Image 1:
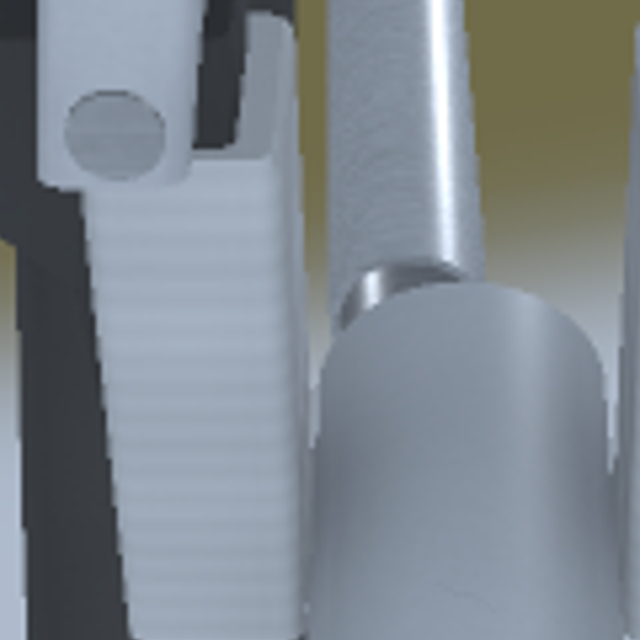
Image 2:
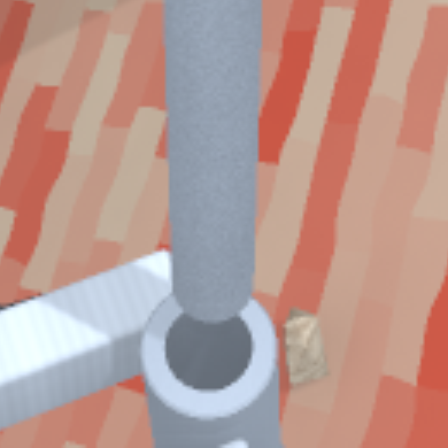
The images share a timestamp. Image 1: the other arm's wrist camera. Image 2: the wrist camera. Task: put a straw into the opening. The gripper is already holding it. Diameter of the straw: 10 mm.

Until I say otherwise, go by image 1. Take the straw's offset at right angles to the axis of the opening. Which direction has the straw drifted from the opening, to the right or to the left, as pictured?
It has drifted to the left.
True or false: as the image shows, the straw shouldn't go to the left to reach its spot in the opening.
True
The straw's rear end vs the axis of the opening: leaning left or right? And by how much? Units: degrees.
Left, 2 degrees
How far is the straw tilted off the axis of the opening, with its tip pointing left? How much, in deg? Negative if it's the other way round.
-2
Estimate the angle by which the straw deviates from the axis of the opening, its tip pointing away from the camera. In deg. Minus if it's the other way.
-3
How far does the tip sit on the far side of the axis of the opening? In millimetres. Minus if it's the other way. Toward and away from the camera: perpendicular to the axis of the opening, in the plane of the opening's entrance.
2.2
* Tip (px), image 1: (409, 320)
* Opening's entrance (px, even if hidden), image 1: (461, 389)
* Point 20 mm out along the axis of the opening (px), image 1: (459, 186)
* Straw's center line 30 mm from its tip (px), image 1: (397, 69)
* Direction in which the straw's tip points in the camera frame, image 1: [0.04, 0.64, -0.77]
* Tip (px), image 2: (212, 282)
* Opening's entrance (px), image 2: (208, 346)
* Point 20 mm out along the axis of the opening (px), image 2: (201, 270)
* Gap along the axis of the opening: 9.1 mm
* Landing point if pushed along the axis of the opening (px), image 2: (215, 316)
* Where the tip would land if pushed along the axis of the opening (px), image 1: (409, 417)
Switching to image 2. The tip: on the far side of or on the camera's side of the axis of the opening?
Far side
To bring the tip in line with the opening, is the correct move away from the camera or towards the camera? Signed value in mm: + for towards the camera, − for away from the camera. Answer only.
3.7
